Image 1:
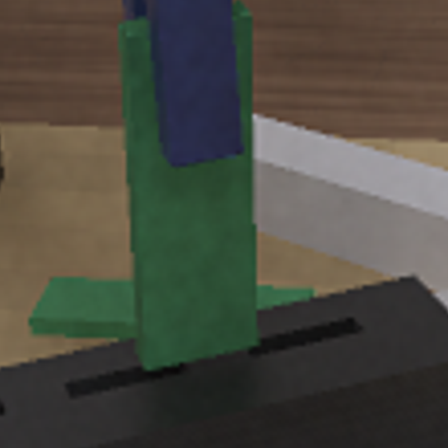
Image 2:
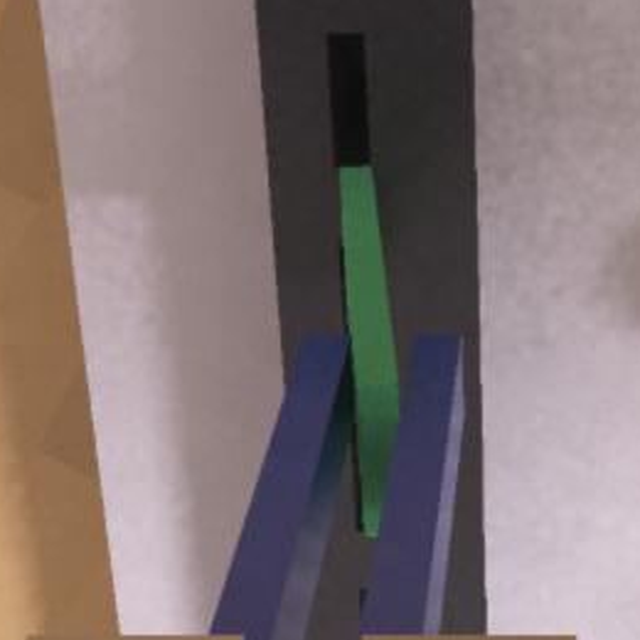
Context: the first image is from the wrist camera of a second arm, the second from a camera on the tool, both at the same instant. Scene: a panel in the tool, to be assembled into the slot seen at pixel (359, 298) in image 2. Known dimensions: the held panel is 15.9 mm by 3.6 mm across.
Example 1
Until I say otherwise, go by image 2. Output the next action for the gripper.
Tilt the panel's rear end 6° to the left, pivoting on its tip. Move the panel 1.3 mm to the right and 10.0 mm away from the viewer. Then slide it straight in.
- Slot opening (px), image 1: (126, 377)
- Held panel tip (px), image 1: (197, 352)
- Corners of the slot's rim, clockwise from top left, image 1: (63, 383), (180, 356), (190, 371), (71, 398)
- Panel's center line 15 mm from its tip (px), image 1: (194, 259)
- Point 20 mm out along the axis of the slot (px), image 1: (113, 245)
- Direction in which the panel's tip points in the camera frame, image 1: [0.04, 0.82, 0.58]
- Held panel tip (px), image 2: (358, 228)
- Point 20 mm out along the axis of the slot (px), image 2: (347, 382)
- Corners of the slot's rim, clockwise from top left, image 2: (337, 237), (374, 236), (380, 358), (345, 359)
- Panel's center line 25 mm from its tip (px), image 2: (368, 328)
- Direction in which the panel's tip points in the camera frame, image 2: [-0.16, -0.37, 0.92]
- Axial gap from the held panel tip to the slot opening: 1.7 mm
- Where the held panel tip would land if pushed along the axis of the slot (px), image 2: (359, 222)
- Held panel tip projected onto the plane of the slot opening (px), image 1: (198, 362)

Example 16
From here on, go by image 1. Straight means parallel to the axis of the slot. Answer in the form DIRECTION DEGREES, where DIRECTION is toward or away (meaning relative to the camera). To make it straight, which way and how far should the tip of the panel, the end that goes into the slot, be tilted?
toward 6

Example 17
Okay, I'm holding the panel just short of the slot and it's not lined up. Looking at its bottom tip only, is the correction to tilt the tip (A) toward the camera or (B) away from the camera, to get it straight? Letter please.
A
